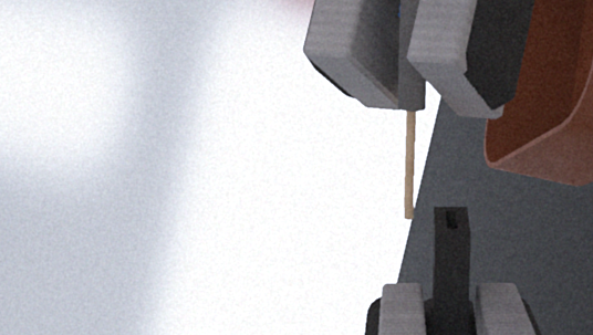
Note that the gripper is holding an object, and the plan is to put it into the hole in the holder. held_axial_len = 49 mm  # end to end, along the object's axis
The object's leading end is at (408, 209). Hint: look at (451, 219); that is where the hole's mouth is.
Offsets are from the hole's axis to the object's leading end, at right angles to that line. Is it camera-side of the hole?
Yes.
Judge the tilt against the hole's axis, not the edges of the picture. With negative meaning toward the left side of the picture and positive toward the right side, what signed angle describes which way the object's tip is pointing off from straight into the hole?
-1.6°
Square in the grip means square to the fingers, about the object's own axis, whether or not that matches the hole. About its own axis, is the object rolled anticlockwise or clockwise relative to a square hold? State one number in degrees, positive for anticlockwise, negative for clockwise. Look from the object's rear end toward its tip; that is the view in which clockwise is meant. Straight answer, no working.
+25.8
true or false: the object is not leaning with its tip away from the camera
false
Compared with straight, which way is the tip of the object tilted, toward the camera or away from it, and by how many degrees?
Away from the camera, 2.0°
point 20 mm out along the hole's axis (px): (454, 82)
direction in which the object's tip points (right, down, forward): [-0.02, 0.90, 0.42]
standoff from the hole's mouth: 6.7 mm
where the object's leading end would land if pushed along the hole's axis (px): (408, 257)
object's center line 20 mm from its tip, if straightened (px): (408, 52)
